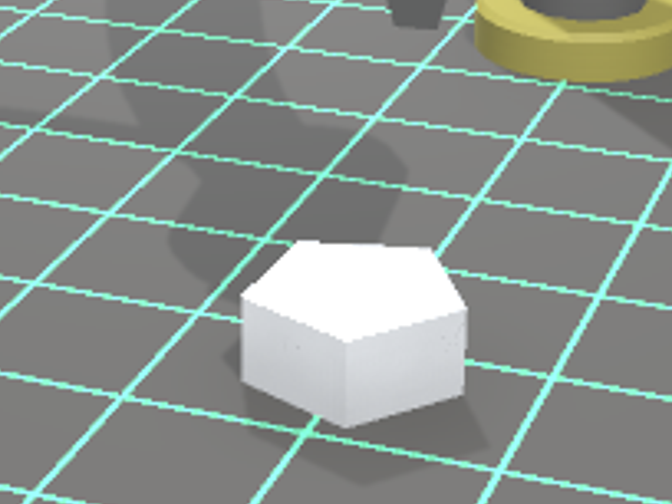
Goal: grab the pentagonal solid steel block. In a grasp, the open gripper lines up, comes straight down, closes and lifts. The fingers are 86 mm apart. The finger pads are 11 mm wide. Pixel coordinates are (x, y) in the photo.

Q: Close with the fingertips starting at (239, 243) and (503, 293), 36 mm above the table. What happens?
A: The fingers miss it, and close on air.
